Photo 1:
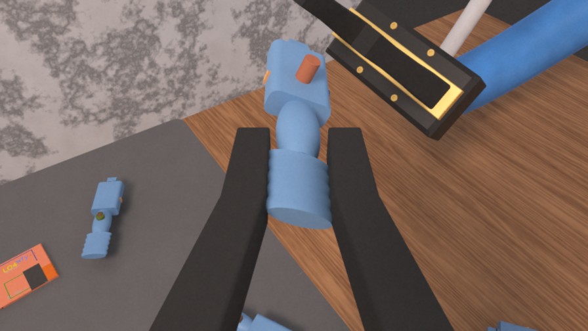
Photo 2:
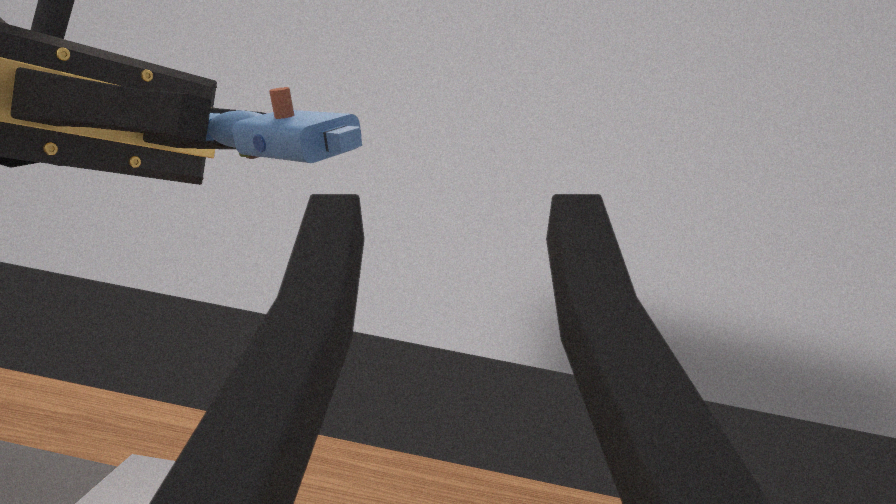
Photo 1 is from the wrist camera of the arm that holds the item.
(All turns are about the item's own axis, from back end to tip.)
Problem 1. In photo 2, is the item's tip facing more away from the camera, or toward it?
toward
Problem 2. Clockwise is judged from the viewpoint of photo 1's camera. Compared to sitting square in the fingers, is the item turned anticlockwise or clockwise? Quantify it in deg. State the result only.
23° clockwise
